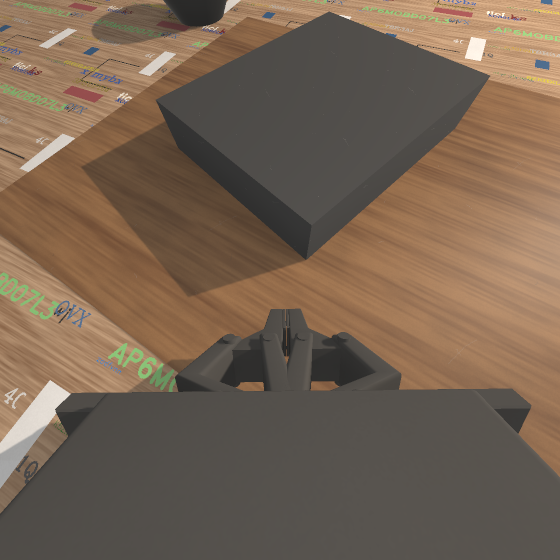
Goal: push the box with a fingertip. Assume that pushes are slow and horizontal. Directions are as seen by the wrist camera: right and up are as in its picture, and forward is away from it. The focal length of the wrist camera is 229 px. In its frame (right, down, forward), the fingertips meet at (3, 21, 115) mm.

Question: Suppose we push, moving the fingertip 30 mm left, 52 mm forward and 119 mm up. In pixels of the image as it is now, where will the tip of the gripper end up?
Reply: (242, 146)

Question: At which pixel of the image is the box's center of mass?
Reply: (319, 115)

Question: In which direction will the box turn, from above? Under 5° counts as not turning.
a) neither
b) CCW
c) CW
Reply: c

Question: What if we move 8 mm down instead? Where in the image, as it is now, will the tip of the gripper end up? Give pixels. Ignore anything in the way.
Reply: (285, 339)

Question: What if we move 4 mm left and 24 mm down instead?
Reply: (278, 369)

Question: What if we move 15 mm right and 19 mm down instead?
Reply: (315, 359)

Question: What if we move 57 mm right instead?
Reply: (398, 322)

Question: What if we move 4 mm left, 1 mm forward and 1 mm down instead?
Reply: (277, 325)

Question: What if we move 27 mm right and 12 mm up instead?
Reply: (339, 298)
